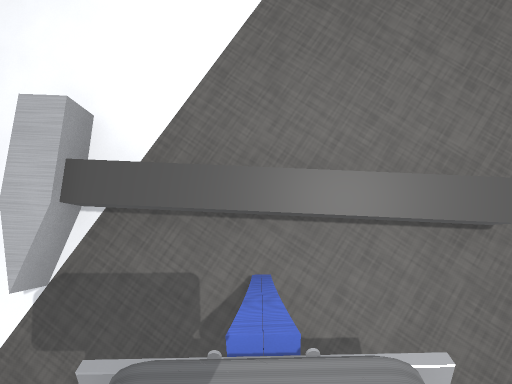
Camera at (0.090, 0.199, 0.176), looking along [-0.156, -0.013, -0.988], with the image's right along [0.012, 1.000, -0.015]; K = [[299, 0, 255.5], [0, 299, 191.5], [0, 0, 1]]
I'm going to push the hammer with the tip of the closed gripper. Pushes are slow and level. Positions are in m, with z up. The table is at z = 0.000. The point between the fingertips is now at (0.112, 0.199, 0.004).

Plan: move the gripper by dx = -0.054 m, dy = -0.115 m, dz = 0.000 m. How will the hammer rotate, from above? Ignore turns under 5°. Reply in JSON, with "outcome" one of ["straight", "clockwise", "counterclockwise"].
{"outcome": "straight"}

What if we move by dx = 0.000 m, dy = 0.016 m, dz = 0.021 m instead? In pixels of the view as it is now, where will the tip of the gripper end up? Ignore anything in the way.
(293, 283)

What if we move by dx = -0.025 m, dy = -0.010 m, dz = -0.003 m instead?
(243, 232)

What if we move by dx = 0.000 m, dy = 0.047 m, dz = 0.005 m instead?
(348, 277)

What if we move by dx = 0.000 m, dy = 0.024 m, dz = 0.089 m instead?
(353, 320)
